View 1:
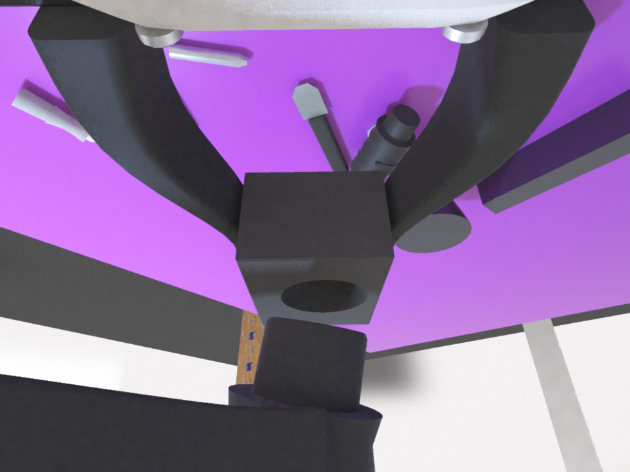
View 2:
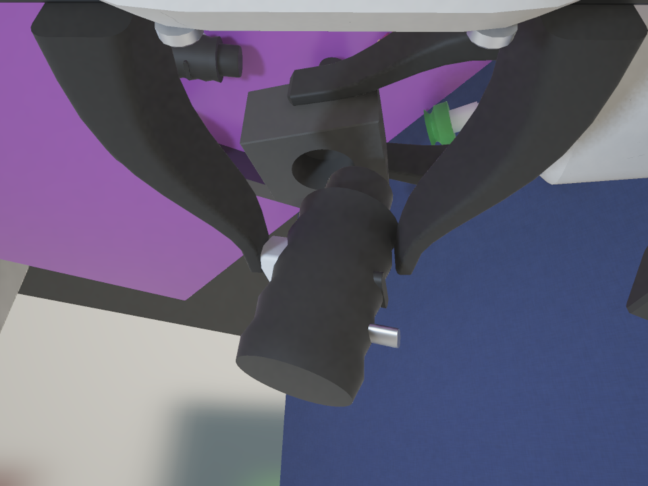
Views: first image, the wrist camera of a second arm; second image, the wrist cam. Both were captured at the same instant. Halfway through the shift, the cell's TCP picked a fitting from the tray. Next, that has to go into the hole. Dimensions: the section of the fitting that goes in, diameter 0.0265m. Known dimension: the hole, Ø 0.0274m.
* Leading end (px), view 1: (317, 325)
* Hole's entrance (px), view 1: (324, 297)
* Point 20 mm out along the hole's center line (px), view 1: (326, 363)
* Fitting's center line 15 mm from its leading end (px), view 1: (307, 387)
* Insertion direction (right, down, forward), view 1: [-0.01, -0.86, 0.52]
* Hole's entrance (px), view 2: (323, 171)
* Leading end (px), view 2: (360, 190)
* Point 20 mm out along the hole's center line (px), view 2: (322, 211)
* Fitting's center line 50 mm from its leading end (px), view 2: (321, 300)
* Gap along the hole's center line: 13.9 mm
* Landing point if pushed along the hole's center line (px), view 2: (359, 162)
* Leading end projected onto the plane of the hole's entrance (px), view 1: (316, 277)
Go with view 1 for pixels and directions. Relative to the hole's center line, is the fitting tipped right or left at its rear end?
Left
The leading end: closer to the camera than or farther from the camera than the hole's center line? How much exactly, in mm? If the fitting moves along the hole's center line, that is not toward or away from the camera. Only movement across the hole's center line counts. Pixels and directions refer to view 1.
Closer, 15.7 mm
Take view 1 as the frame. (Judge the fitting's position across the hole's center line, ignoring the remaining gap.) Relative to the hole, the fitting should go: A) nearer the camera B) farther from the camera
B
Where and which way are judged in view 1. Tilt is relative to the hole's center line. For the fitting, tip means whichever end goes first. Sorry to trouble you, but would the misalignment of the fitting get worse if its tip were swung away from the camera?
No
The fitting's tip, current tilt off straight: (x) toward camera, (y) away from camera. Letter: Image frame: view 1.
x
